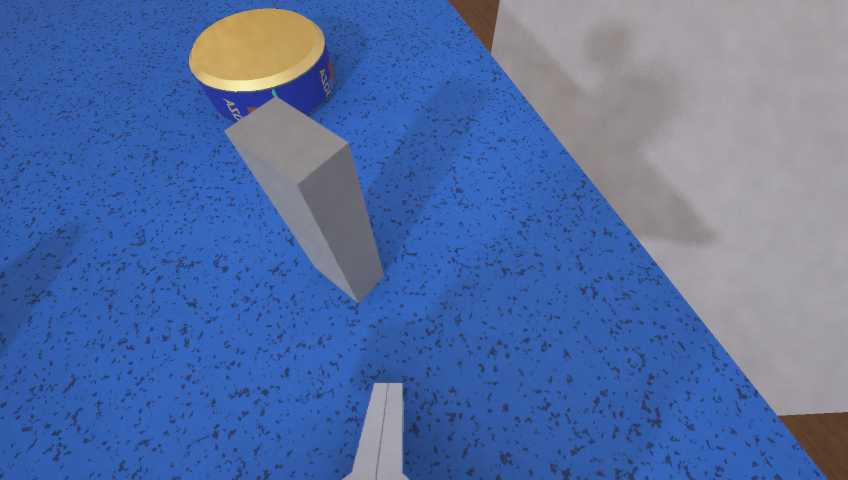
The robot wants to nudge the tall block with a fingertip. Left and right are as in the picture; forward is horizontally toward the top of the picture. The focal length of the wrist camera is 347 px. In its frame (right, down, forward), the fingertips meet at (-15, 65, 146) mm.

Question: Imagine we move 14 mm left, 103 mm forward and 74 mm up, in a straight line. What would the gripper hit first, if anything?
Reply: The tall block

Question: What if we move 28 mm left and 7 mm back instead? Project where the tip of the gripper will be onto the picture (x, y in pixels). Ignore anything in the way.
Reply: (320, 412)
